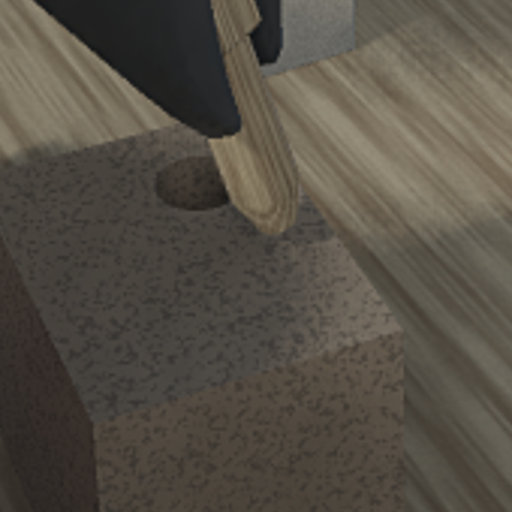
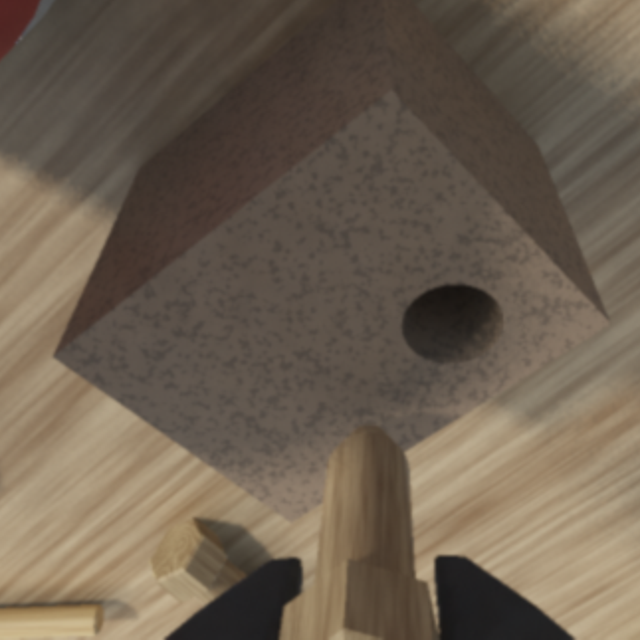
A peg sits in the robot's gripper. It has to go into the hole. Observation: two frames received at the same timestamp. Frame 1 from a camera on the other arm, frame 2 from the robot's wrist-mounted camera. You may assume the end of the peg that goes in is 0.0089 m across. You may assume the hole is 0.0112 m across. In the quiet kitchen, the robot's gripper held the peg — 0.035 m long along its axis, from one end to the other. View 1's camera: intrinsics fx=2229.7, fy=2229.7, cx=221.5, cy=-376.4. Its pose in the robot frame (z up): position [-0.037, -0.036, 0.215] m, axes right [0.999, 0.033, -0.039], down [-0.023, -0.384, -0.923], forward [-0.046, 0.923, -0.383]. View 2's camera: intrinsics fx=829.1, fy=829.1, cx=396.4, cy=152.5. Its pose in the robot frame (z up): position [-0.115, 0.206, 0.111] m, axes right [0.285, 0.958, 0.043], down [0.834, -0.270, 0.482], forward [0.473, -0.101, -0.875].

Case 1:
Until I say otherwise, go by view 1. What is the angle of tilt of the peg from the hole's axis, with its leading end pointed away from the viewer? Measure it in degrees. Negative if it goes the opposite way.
-4
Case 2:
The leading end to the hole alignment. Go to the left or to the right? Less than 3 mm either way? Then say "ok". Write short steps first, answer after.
Leading end at [278, 221], hole at [198, 183]
Gap along the axis ≈ 3.9 mm
Pushed straight in, it lands at [278, 247]
Its miss has a component of 77.6 px to the right
Scale that way ≈ 8.07 px/mm
Offset = 77.6 / 8.07 = 9.6 mm
So: left
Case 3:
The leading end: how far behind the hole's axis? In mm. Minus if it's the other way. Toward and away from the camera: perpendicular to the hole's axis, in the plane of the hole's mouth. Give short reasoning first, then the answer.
View 1: leading end at [278, 221], hole at [198, 183]
View 2: leading end at [368, 443], hole at [452, 324]
Let g be the gap along the axis, d the offset away from view 1's camera, and s the offset to the right in view 1
s ≈ 9.6 mm
In view 1 it looks -5.0 mm out along the axis: 0.8 g + 0.6 d - 0.01 s = -5.0
In view 2 it looks -11.4 mm across the axis (right is positive): 0.98 d + 0.19 s = -11.4
Solving: g = 4.0 mm, d = -13.5 mm
So: -13.5
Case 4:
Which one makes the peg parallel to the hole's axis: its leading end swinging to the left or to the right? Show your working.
Leading end at [278, 221]
10 mm back along its center line: [252, 152]
If it were straight, that would be at [275, 152]
The difference has a component of 23.2 px to the left
At about 8.41 px/mm, that's 23.2 / 8.41 = 2.8 mm
Its rear end leans asin(2.8 / 10) = 16° that way, so its leading end points to the right
So: left
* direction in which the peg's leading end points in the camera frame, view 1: [0.31, 0.90, 0.30]
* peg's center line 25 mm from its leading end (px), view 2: [364, 610]
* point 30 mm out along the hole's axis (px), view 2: [492, 581]
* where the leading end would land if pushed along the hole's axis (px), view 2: [368, 417]
